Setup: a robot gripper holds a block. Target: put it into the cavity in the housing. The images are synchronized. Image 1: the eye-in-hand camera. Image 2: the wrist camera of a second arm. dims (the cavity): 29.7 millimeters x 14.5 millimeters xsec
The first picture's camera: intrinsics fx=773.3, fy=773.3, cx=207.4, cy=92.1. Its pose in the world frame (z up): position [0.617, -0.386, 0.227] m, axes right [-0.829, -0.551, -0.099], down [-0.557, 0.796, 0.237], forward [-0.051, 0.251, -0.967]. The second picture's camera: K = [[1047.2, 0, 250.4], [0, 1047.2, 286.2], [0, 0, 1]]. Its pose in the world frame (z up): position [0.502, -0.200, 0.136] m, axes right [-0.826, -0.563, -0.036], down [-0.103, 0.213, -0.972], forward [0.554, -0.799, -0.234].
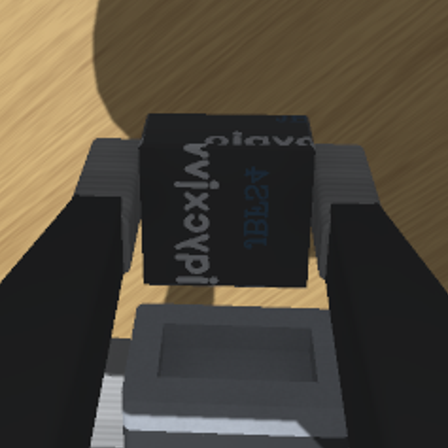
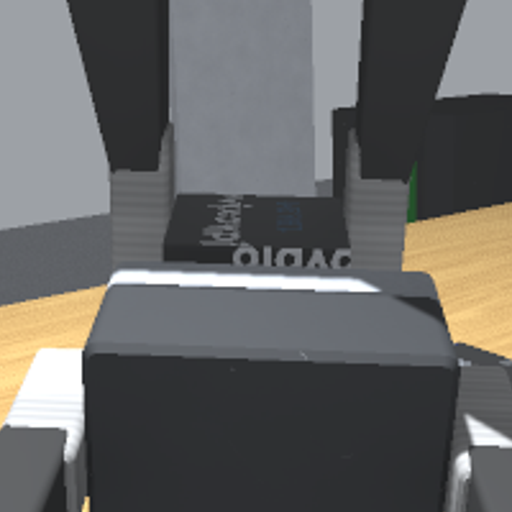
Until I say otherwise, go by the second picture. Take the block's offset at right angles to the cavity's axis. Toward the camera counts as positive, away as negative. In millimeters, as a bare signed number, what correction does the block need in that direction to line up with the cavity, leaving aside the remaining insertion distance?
-1
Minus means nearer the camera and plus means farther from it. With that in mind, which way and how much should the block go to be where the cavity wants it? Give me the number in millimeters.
+1 mm
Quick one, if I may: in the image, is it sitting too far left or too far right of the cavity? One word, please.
left
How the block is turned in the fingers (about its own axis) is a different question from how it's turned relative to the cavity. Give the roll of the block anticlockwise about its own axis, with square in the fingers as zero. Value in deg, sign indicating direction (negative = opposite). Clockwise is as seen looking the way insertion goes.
0.0
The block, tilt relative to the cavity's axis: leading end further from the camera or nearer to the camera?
nearer
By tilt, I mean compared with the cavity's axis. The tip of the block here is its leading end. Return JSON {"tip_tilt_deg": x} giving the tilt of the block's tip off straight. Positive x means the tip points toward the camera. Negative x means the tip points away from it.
{"tip_tilt_deg": 2.1}
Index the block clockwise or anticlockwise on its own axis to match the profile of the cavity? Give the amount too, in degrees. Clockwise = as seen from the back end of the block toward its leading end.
0.0°
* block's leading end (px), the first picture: (225, 266)
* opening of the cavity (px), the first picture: (237, 351)
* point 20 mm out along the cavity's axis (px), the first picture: (240, 266)
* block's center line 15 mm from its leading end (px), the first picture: (226, 194)
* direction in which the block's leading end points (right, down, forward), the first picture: [0.00, 0.93, 0.38]
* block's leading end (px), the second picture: (255, 288)
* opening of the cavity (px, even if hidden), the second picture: (270, 356)
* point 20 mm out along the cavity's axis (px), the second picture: (272, 294)
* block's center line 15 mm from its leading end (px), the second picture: (257, 254)
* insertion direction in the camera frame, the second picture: [-0.03, 0.41, -0.91]
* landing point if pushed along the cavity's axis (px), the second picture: (250, 351)
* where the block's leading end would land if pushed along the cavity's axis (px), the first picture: (223, 353)
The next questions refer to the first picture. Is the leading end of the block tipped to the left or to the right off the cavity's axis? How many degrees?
right, 0.7°
